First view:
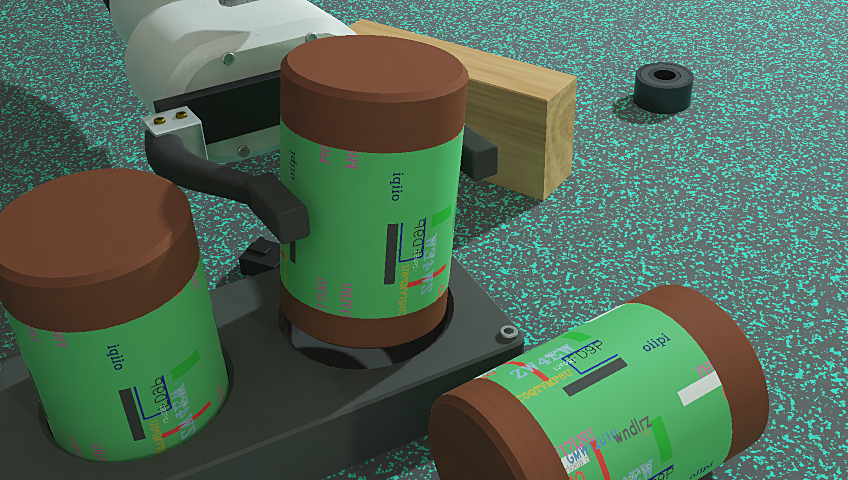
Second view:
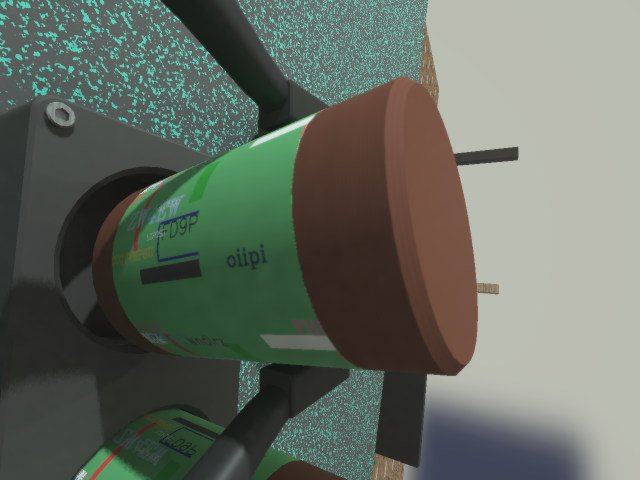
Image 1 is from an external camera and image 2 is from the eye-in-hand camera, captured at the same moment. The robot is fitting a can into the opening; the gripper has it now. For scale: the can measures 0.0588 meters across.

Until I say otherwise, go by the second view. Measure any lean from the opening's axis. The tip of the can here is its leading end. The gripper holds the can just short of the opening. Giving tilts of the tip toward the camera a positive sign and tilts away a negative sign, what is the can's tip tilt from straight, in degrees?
-5°

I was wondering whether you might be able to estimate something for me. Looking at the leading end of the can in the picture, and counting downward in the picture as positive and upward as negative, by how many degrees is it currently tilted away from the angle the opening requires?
+9°

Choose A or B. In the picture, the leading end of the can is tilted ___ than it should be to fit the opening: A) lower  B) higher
A

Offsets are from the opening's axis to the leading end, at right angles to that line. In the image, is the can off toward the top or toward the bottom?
Bottom

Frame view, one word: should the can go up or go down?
up

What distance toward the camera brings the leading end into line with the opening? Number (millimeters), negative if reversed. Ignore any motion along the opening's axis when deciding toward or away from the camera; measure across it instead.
4.2

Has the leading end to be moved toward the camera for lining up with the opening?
Yes
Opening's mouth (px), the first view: (366, 307)
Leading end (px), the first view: (363, 304)
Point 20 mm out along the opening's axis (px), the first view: (361, 264)
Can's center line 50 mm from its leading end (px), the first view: (369, 177)
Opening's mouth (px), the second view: (163, 259)
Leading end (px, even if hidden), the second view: (183, 266)
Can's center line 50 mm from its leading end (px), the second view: (295, 247)
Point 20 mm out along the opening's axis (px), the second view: (203, 262)
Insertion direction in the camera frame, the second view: [-0.87, -0.02, 0.49]
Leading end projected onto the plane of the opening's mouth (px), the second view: (173, 266)
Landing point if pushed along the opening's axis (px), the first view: (364, 316)

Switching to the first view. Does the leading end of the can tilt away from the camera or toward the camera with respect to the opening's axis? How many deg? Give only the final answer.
Toward, 7°

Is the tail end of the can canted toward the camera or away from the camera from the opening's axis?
Away
